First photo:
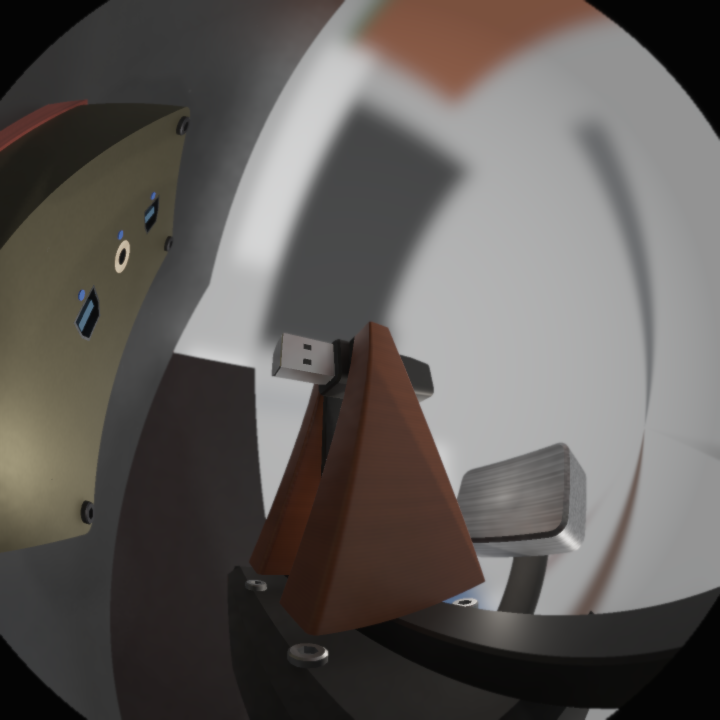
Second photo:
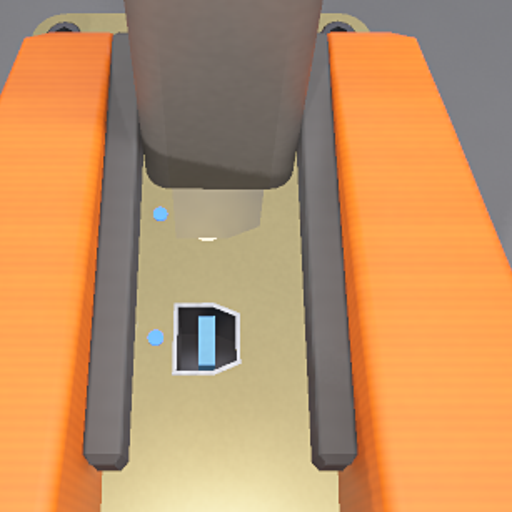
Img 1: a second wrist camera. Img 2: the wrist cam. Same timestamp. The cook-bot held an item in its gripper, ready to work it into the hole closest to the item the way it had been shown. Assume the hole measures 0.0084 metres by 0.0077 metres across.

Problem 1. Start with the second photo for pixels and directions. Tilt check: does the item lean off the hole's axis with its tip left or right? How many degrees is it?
1° left
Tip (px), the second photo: [218, 198]
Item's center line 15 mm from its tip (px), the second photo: [219, 111]
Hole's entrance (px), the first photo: [89, 315]
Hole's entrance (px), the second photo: [206, 338]
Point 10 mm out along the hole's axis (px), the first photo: [128, 323]
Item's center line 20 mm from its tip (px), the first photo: [357, 373]
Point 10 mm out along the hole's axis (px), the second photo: [205, 313]
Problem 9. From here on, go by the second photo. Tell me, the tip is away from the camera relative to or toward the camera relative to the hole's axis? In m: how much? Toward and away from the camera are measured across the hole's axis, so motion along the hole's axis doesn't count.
0.0000 m
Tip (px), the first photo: [276, 357]
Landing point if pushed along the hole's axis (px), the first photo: [91, 320]
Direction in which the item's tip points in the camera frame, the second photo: [-0.01, 0.55, 0.84]
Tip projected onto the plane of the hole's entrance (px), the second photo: [218, 337]
